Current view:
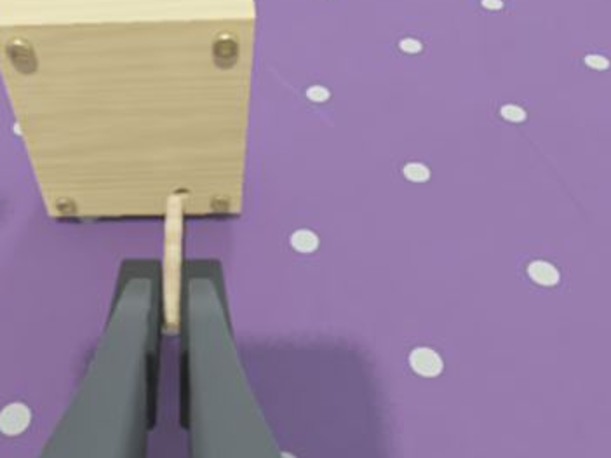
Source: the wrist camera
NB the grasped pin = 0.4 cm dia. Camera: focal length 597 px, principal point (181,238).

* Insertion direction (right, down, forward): [0.00, -0.81, 0.59]
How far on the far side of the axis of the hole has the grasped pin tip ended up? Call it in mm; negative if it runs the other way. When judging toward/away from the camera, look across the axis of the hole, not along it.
-0.3
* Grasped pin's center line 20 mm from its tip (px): (172,265)
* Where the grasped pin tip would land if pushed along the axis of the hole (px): (174,192)
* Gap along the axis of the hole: 2.7 mm
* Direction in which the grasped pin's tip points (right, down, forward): [0.02, -0.80, 0.60]
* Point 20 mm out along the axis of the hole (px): (182,256)
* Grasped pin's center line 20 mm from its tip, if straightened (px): (173,265)
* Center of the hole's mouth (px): (182,193)
